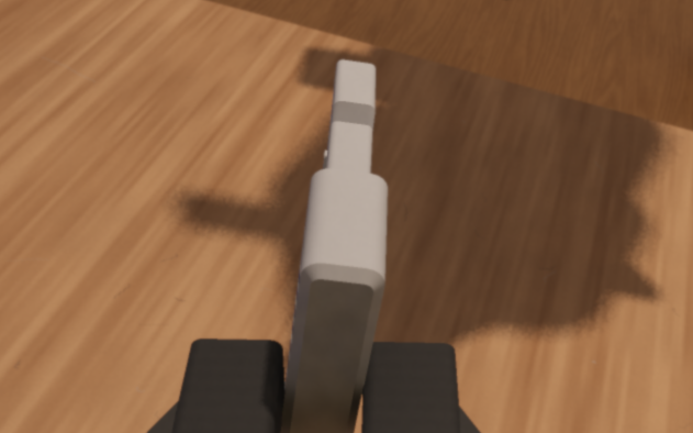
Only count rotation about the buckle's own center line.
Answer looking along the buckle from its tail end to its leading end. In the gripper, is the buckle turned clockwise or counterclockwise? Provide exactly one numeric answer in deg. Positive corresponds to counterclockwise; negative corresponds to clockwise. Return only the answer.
-7

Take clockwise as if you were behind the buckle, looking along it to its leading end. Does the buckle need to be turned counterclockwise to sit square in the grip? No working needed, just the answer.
yes
